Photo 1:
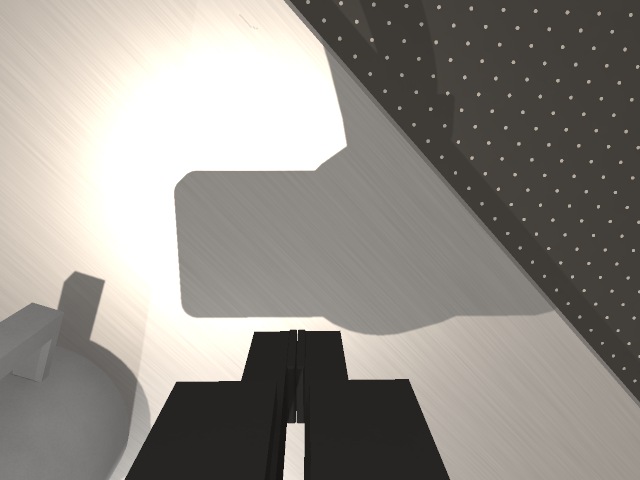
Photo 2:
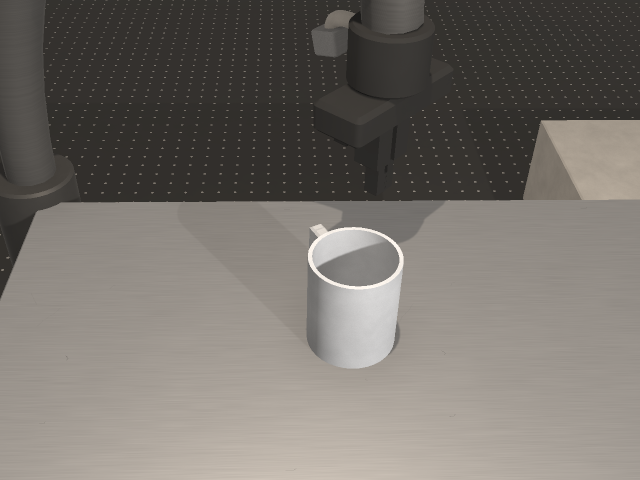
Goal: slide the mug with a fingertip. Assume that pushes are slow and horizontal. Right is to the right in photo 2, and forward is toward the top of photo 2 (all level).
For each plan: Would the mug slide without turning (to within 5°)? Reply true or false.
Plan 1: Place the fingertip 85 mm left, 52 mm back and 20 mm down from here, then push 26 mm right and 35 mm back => true
